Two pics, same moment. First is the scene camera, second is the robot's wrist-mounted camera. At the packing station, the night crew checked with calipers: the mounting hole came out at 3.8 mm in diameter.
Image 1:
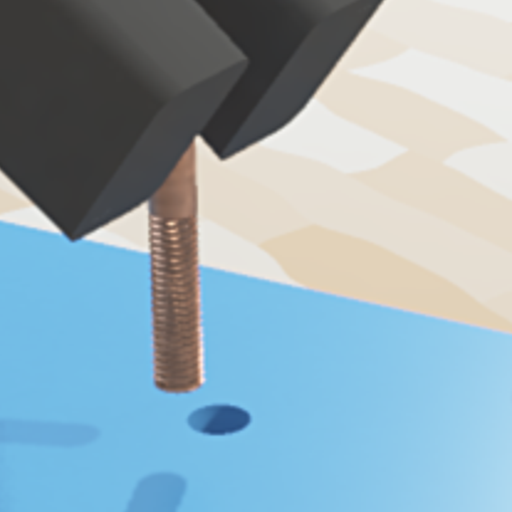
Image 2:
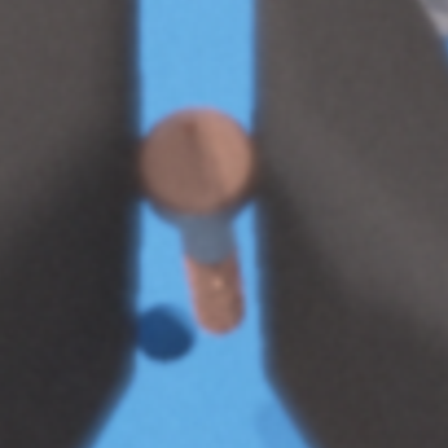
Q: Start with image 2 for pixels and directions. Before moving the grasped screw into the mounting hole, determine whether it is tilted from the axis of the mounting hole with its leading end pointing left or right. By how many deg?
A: Right, 4°
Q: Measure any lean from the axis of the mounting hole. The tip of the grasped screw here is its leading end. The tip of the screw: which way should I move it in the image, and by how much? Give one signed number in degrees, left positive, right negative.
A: 4°
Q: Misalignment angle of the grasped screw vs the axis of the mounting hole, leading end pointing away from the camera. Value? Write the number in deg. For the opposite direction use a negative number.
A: 2
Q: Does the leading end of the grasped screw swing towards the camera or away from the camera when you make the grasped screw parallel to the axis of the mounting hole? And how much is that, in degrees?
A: Towards, 2°
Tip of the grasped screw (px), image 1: [178, 384]
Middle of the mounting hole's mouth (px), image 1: [219, 419]
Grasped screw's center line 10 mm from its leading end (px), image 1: [173, 226]
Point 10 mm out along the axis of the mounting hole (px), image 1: [211, 268]
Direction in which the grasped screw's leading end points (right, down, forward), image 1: [0.05, 0.95, 0.30]
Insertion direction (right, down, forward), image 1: [0.07, 0.93, 0.36]
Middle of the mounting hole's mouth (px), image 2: [165, 333]
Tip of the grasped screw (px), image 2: [220, 312]
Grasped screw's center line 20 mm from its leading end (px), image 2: [197, 165]
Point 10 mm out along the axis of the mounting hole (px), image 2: [161, 264]
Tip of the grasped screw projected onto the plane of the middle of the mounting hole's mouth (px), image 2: [220, 336]
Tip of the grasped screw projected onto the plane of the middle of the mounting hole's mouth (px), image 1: [181, 439]
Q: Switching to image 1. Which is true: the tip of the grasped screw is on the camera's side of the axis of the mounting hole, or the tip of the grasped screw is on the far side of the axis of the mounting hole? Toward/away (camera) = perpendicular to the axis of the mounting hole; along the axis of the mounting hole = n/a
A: Camera's side
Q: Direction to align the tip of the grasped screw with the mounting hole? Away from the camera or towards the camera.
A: Away
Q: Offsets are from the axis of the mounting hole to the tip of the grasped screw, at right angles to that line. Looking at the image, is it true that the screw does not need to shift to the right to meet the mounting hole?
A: No
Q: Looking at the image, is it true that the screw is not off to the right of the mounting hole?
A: Yes
